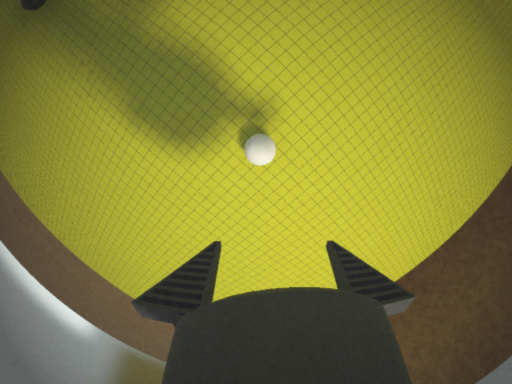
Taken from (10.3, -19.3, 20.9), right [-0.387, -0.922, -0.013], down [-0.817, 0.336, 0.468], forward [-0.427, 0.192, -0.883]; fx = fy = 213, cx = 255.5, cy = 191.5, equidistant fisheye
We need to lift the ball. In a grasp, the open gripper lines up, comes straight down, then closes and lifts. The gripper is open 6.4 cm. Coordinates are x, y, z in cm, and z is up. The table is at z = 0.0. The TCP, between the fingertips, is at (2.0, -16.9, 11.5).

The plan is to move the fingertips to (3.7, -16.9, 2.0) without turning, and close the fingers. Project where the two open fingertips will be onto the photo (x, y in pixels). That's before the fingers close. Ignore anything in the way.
(229, 164) and (296, 164)

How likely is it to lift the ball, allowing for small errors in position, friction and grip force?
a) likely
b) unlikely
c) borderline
b

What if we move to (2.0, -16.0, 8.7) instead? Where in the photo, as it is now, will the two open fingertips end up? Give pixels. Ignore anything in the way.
(216, 221) and (305, 221)

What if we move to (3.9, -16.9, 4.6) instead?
(223, 172) and (299, 173)

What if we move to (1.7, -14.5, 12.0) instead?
(189, 262) and (291, 265)

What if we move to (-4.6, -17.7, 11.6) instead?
(271, 300) and (348, 294)

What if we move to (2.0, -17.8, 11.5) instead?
(234, 240) and (339, 239)

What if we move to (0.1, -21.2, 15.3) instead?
(310, 299) and (414, 282)

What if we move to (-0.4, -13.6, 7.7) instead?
(207, 244) and (283, 246)

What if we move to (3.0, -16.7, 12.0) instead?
(209, 239) and (322, 239)
